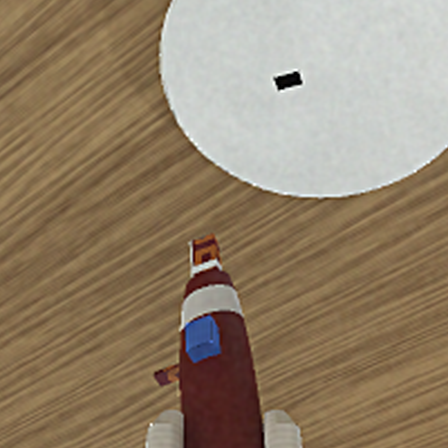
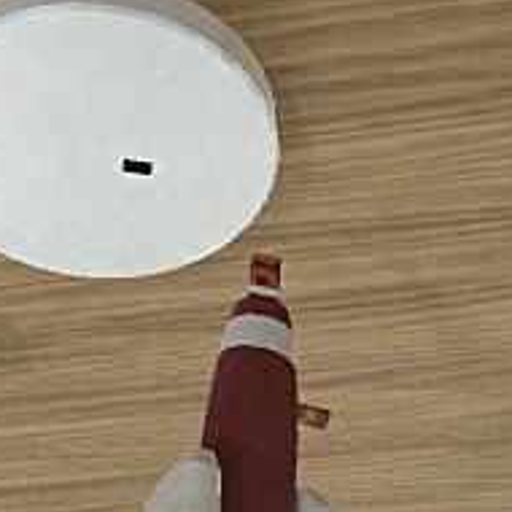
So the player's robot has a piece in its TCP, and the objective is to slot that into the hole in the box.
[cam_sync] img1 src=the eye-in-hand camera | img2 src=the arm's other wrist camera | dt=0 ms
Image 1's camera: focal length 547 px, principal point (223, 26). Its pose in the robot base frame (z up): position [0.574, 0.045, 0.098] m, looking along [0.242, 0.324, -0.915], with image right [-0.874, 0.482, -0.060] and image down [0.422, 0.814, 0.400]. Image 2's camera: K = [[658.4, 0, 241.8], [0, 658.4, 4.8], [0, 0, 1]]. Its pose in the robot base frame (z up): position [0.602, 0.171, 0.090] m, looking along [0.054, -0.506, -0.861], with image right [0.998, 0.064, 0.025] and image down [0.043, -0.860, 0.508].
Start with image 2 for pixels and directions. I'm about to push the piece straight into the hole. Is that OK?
No. Swing the piece's tail end 8° right and 6° away from the camera, pivoting on its tip. Shift the piece 19.5 mm left and 7.5 mm away from the camera. Then slide it straight in.
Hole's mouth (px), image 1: (288, 80)
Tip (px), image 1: (203, 241)
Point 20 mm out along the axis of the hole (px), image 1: (294, 146)
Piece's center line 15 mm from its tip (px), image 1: (212, 328)
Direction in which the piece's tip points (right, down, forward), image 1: [-0.11, -0.42, 0.90]
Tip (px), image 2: (266, 261)
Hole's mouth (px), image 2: (137, 167)
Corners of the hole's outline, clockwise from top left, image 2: (124, 159), (152, 163), (149, 175), (122, 170)
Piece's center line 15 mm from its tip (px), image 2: (257, 366)
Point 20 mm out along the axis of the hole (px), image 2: (121, 270)
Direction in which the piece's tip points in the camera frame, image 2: [0.11, -0.41, 0.91]
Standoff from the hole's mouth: 23.9 mm
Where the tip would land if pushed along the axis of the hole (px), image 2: (258, 137)
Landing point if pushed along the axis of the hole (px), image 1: (215, 149)
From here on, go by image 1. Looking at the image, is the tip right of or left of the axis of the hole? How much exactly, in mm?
Left, 13.5 mm
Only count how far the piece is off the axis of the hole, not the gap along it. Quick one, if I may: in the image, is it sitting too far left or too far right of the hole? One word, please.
left
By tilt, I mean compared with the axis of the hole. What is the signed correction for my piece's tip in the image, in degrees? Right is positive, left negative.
10°
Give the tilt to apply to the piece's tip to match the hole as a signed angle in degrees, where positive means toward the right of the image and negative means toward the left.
+10°
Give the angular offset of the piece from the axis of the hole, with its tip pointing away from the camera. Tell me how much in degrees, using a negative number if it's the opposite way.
-1
